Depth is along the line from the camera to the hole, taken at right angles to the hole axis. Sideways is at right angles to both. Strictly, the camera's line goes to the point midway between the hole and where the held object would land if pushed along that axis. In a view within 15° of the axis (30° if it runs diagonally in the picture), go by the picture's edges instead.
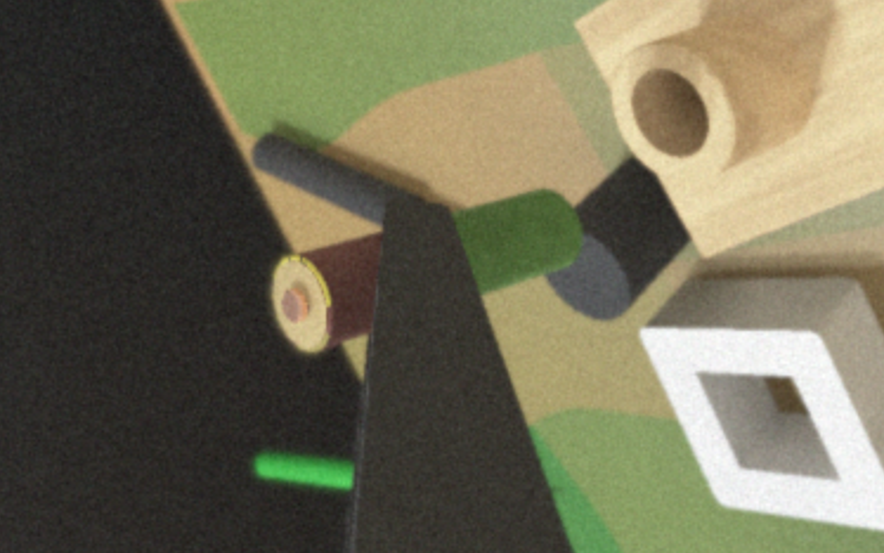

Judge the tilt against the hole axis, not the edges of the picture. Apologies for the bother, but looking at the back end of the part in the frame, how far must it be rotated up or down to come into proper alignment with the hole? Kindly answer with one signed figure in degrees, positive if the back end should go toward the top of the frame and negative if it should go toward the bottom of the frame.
-5°

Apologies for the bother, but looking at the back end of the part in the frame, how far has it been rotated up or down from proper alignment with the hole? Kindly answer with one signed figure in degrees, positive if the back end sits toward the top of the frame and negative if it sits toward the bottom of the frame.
+5°

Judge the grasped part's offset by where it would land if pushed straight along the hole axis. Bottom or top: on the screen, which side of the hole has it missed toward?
bottom

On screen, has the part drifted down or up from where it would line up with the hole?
Down

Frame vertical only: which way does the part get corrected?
Toward the top

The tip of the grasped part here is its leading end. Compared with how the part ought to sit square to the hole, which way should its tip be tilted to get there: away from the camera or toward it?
Toward it

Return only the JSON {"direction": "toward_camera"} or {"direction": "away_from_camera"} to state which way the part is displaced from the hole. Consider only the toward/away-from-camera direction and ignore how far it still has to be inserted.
{"direction": "away_from_camera"}

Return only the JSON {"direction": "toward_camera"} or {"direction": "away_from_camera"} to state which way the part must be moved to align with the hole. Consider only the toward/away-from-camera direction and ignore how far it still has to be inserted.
{"direction": "toward_camera"}

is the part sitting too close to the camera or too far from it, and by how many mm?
too far from the camera, 10.4 mm
